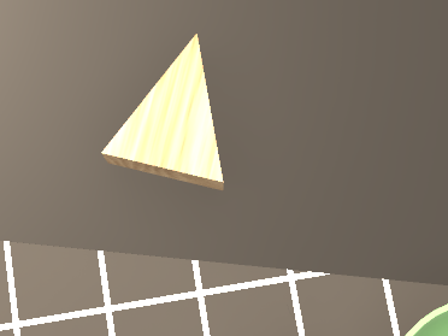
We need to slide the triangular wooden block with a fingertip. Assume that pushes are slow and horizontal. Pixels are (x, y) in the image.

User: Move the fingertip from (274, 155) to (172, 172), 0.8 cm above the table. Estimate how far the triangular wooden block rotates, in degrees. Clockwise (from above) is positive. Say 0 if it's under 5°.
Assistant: 45
